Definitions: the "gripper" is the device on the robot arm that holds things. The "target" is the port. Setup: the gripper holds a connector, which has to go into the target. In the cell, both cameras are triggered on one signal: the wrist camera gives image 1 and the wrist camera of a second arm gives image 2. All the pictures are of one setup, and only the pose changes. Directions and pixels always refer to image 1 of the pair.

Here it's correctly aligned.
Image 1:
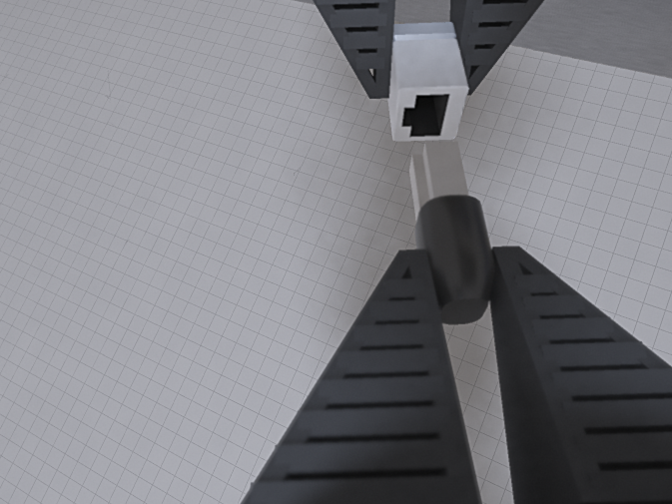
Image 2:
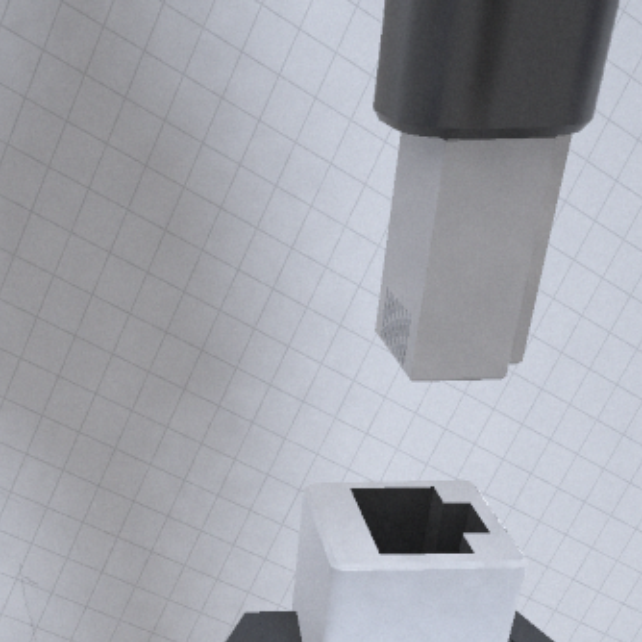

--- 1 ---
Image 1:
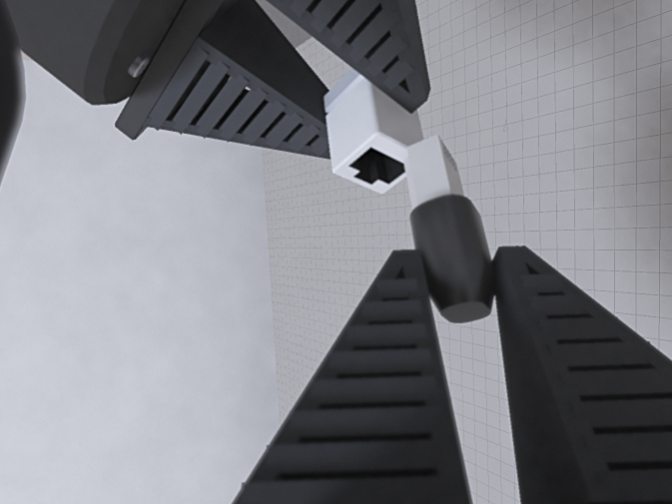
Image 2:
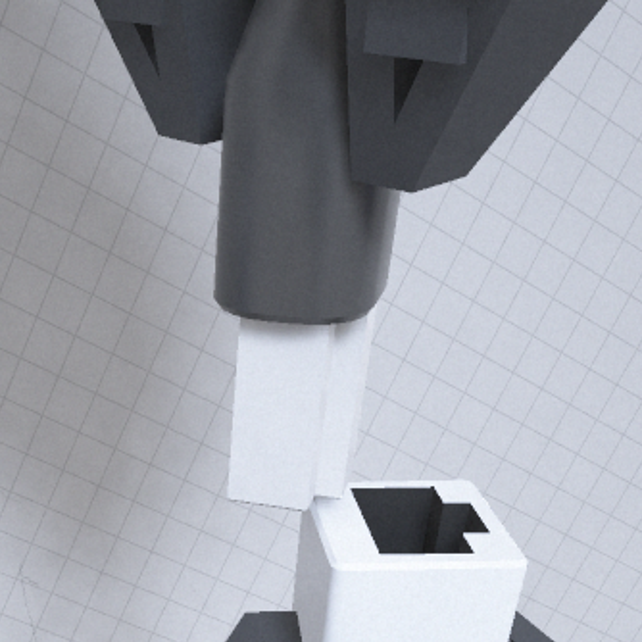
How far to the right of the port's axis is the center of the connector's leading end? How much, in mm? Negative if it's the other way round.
11
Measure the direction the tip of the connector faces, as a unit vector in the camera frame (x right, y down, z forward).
[-0.08, -0.90, 0.43]

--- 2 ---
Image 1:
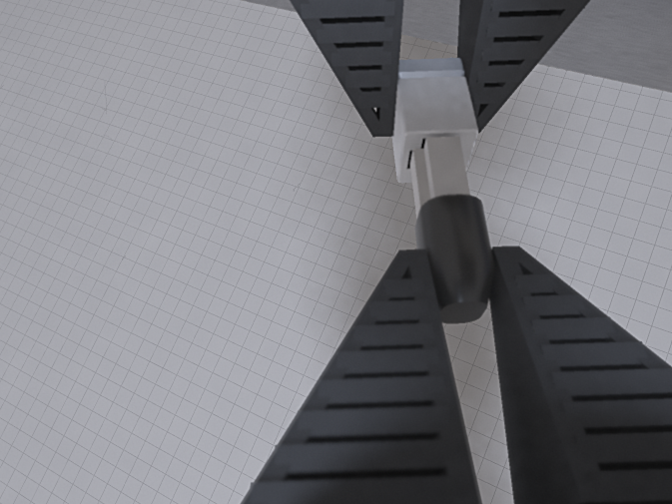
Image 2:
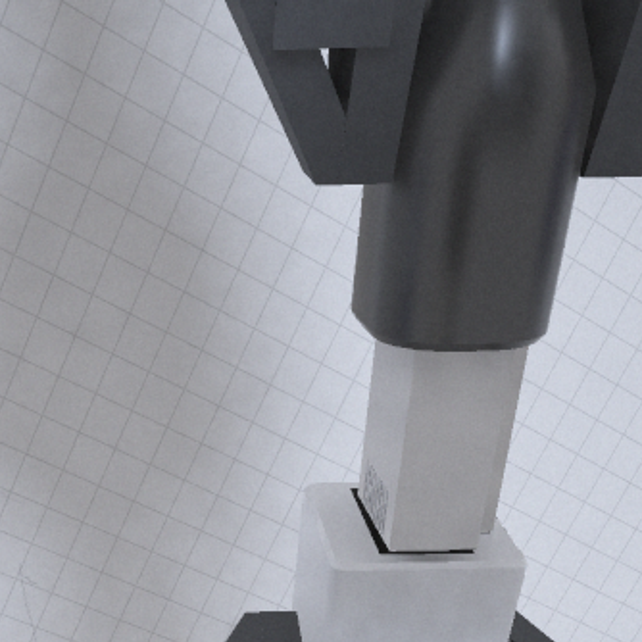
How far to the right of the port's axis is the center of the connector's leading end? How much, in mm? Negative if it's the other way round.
1
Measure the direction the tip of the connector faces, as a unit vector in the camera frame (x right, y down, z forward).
[-0.03, -0.90, 0.44]

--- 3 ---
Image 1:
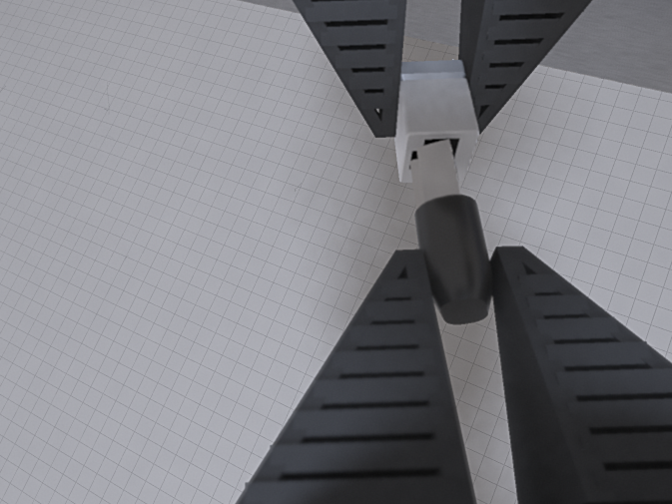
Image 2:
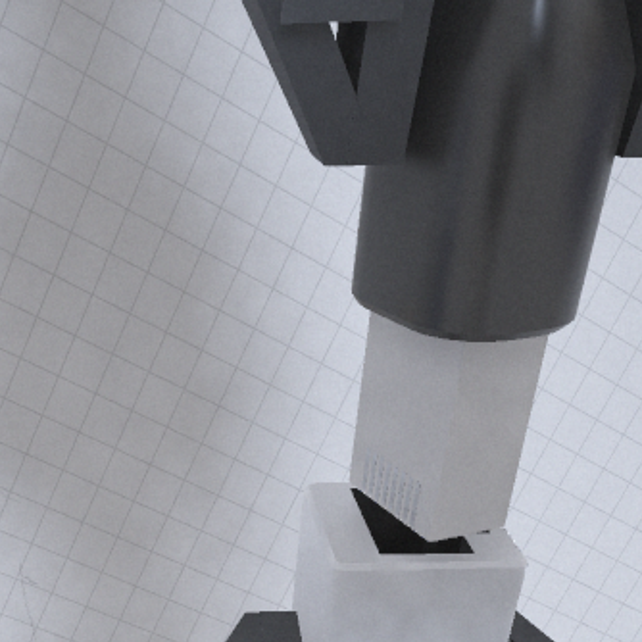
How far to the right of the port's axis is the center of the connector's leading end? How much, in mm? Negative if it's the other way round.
0
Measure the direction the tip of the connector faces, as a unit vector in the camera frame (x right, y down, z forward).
[-0.03, -0.87, 0.50]

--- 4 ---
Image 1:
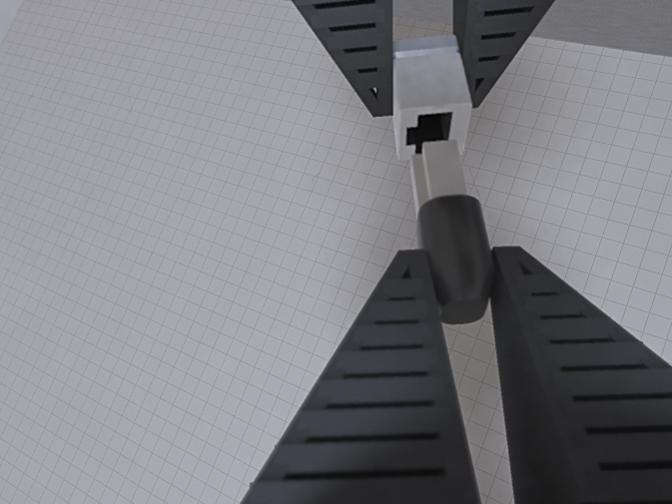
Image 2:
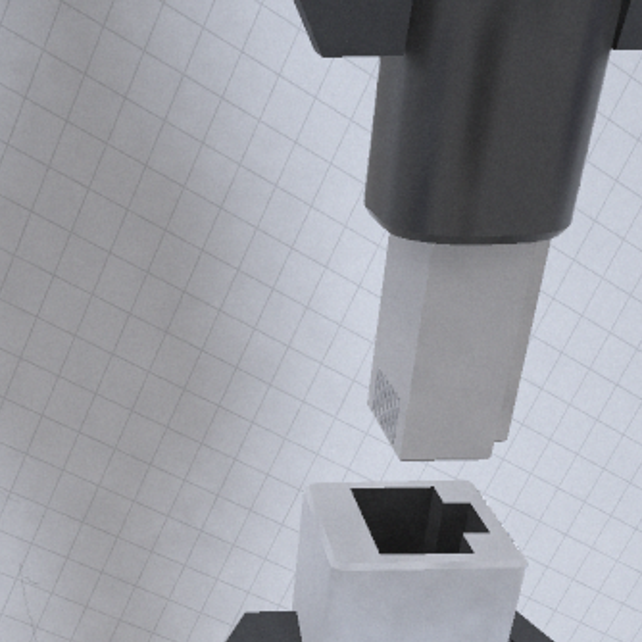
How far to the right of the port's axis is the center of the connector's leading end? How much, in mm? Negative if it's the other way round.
0
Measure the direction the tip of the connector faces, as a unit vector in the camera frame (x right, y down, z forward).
[-0.03, -0.87, 0.49]
